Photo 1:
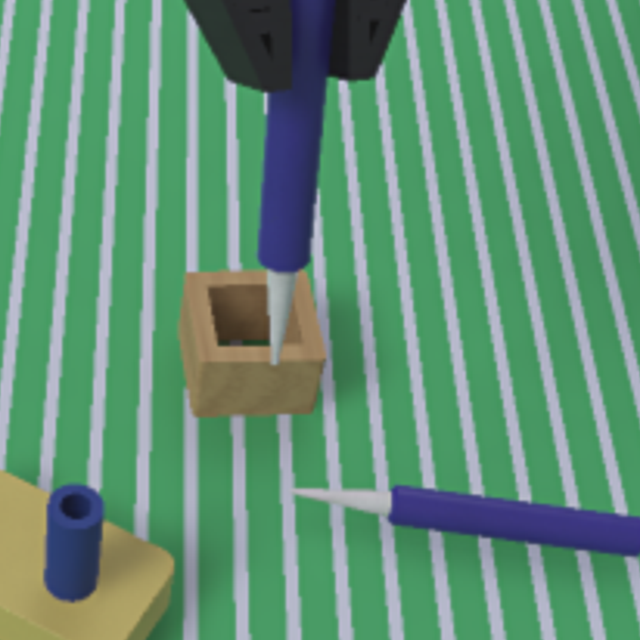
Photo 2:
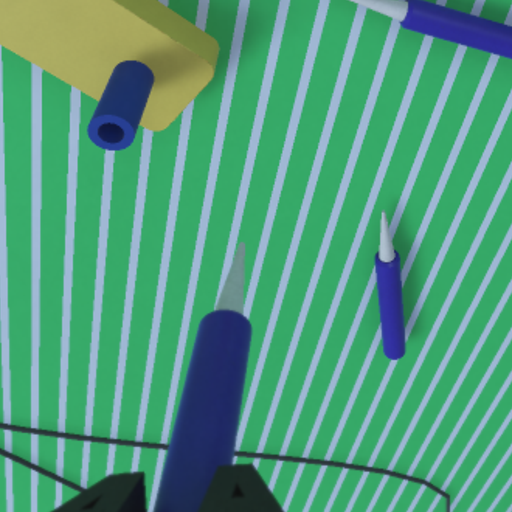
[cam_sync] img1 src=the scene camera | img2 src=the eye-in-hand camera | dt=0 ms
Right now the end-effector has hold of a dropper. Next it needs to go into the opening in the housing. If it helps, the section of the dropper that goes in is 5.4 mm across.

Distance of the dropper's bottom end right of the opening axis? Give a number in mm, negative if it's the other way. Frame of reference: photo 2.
+31.2
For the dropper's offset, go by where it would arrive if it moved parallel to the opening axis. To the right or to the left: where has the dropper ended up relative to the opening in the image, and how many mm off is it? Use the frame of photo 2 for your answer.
To the right, 31.2 mm
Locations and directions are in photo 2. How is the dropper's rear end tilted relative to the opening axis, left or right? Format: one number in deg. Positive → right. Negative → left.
-4
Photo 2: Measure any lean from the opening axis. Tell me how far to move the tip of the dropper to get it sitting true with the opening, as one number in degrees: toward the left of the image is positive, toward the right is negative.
4°
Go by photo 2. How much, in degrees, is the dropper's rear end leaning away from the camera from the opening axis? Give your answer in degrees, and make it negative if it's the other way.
-8
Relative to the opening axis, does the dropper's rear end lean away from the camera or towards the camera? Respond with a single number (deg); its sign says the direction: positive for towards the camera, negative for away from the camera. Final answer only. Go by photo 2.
+8
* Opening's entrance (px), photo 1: (75, 506)
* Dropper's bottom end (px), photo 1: (275, 363)
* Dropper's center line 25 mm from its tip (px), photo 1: (285, 240)
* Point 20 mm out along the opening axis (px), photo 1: (80, 435)
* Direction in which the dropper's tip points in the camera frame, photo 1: [-0.01, 0.77, 0.64]
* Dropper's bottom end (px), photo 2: (242, 244)
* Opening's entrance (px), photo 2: (111, 133)
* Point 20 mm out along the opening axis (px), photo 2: (86, 194)
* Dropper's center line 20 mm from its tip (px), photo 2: (226, 322)
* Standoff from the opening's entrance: 34.1 mm
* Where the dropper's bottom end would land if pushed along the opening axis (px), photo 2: (254, 132)
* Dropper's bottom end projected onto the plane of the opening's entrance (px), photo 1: (250, 488)
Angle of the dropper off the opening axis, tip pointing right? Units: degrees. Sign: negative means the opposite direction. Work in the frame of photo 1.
+4
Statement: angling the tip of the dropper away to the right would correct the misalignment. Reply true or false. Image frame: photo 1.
false
